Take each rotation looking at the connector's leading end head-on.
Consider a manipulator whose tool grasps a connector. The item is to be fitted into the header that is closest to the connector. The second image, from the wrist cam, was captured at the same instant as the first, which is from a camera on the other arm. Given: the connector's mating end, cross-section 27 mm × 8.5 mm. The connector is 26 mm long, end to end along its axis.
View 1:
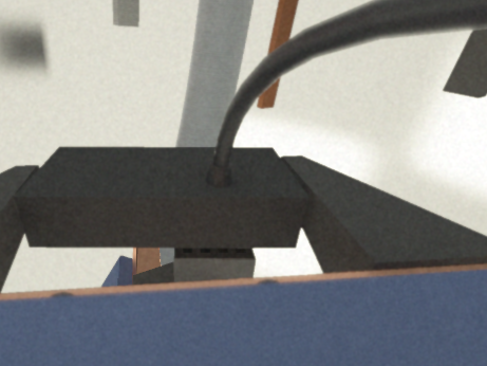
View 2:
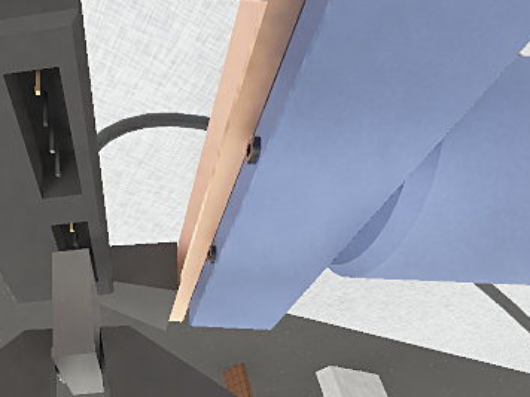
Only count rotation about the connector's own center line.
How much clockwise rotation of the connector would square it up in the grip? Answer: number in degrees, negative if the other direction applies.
-7
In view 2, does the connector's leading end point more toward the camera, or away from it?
away
